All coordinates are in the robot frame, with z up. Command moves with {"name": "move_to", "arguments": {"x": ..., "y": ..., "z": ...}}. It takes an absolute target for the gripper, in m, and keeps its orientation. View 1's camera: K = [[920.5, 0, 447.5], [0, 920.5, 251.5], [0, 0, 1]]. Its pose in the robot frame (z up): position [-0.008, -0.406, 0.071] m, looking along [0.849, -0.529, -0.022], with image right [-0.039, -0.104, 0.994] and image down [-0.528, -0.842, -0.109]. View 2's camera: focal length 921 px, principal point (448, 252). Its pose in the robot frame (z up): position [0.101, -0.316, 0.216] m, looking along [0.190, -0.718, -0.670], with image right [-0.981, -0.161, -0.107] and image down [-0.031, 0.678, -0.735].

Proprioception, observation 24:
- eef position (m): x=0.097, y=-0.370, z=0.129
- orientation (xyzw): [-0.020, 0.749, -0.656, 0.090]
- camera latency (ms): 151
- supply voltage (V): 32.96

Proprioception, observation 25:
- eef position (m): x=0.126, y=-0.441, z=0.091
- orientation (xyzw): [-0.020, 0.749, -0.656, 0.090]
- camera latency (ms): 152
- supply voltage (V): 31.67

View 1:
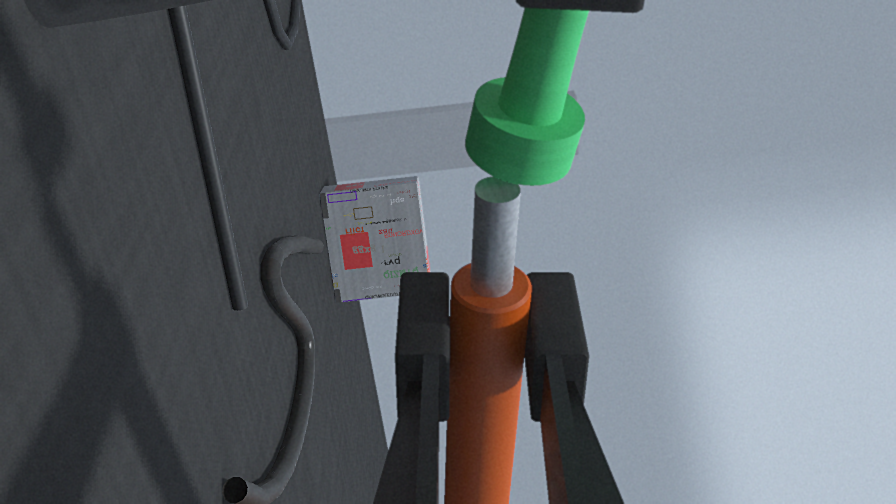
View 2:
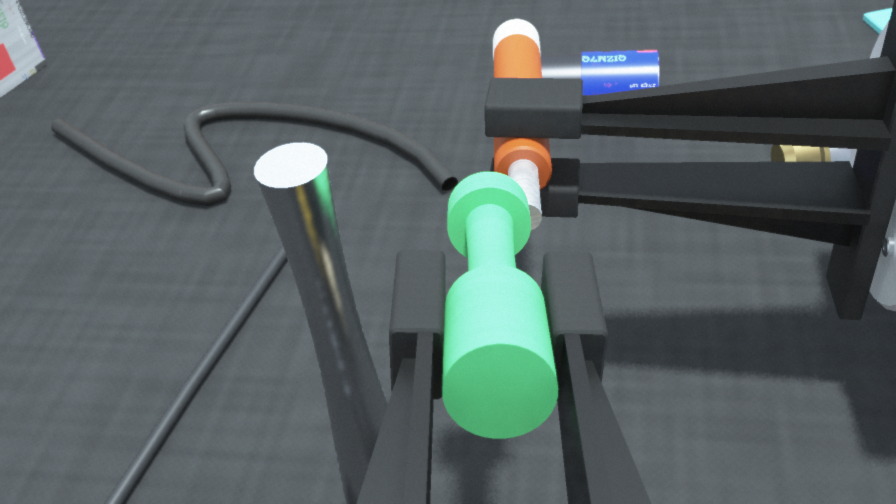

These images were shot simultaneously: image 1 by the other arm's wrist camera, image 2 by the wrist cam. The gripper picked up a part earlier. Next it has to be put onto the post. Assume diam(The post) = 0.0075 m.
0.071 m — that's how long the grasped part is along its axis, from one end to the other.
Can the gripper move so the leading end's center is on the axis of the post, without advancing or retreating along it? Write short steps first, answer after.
Now at x=0.126, y=-0.441, z=0.091
Move by x=-0.008, y=-0.001, z=-0.004
x: 0.126 - 0.008 = 0.118
y: -0.441 - 0.001 = -0.442
z: 0.091 - 0.004 = 0.087
Answer: {"name": "move_to", "arguments": {"x": 0.118, "y": -0.442, "z": 0.087}}
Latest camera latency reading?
152 ms
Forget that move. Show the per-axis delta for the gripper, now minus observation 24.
x=0.029, y=-0.071, z=-0.038
